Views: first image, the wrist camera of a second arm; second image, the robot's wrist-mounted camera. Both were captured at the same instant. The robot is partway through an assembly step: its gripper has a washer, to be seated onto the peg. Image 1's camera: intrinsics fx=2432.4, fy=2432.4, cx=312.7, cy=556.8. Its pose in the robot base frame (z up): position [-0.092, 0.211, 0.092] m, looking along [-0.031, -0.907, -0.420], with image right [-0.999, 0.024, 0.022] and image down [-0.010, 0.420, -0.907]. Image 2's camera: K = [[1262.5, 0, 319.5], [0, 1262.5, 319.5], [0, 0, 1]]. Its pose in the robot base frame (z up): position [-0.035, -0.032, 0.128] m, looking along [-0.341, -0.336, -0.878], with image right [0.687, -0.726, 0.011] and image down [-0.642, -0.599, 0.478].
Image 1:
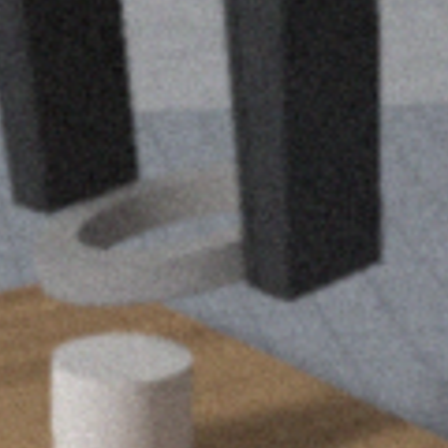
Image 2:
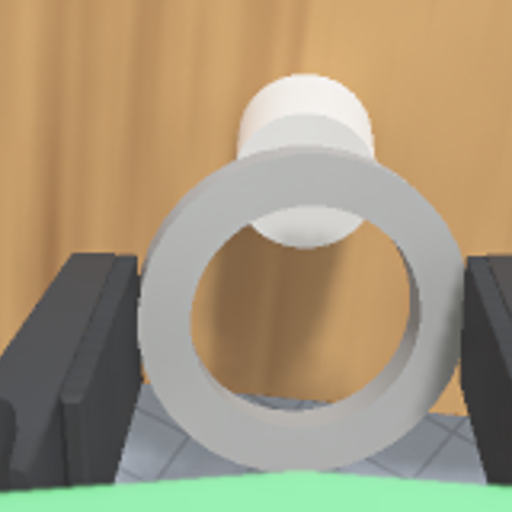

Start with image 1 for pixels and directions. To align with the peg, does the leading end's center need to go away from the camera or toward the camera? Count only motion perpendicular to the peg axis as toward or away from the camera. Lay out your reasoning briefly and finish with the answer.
Image 1: leading end at [188, 249], peg at [121, 357]
Image 2: leading end at [300, 306], peg at [305, 182]
Let g be the gap along the axis, d the offset away from image 1's camera, and s the offset to the right in image 1
s ≈ 8.3 mm
In image 1 it looks 13.3 mm out along the axis: 0.94 g + 0.34 d - 0.01 s = 13.3
In image 2 it looks -0.6 mm across the axis (right is positive): 0.75 d - 0.66 s = -0.6
Solving: g = 11.9 mm, d = 6.5 mm
Final answer: toward

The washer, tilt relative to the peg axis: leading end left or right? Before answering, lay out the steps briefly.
Leading end at [188, 249]
10 mm back along its center line: [169, 172]
If it were straight, that would be at [188, 170]
The difference has a component of 19.1 px left
At about 8.22 px/mm, that's 19.1 / 8.22 = 2.3 mm
Its tail end leans asin(2.3 / 10) = 13° that way, so its leading end points right
Final answer: right
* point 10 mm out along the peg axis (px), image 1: [121, 279]
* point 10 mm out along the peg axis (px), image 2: [305, 216]
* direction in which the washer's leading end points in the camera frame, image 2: [-0.17, -0.32, 0.93]
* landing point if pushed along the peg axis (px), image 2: [300, 261]
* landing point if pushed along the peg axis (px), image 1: [188, 339]
